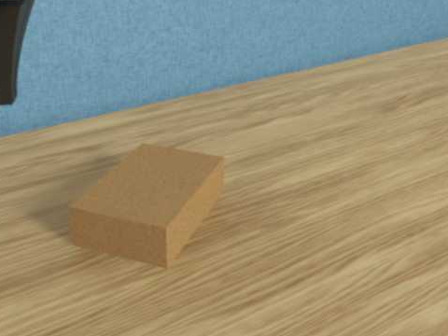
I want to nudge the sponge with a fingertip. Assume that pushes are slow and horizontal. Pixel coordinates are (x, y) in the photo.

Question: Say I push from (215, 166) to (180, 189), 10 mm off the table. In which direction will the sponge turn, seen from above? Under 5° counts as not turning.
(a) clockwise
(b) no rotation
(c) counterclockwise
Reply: b

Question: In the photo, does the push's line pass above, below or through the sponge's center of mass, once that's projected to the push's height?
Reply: Through it

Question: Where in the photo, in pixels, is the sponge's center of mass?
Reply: (153, 198)

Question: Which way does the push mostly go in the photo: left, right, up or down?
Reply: left
